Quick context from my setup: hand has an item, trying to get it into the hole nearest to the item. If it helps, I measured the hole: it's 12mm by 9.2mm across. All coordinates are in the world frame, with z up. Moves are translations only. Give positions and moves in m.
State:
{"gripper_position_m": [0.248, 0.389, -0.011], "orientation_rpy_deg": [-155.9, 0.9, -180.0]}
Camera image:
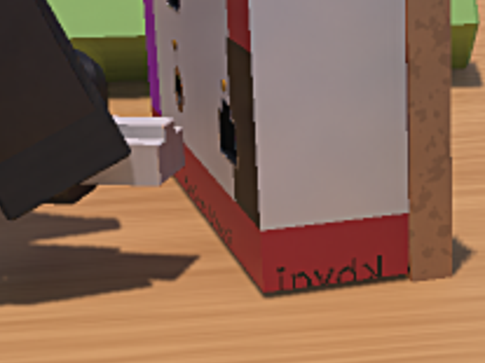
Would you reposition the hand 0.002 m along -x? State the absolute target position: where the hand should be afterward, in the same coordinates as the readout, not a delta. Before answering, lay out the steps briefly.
Now at [0.248, 0.389, -0.011]
Move by [-0.002, 0.000, 0.000]
x: 0.248 - 0.002 = 0.246
y: 0.389 + 0.000 = 0.389
z: -0.011 + 0.000 = -0.011
Answer: [0.246, 0.389, -0.011]
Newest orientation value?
[-155.9, 0.9, -180.0]
